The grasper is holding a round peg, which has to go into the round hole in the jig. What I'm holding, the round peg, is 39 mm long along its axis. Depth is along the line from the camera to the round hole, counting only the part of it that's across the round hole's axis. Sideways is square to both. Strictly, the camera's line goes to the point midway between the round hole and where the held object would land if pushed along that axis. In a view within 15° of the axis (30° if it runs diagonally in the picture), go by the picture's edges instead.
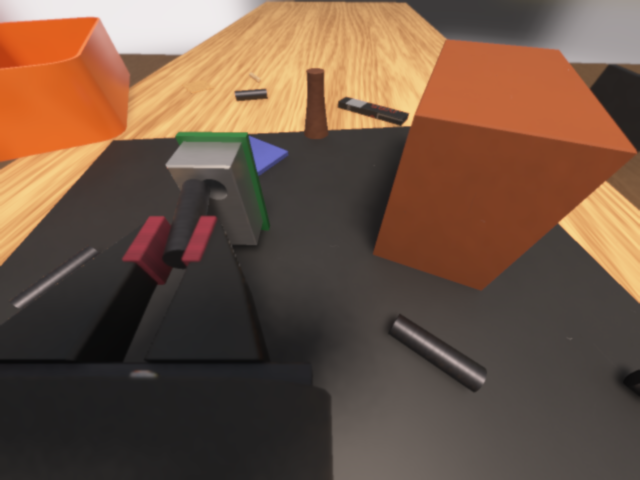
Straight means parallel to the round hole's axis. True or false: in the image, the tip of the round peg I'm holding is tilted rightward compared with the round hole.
False

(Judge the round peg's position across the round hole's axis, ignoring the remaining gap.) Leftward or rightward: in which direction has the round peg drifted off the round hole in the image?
Leftward

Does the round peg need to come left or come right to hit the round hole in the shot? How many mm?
Right, 6 mm

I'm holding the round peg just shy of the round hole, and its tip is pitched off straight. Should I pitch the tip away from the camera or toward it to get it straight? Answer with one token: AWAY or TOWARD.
TOWARD
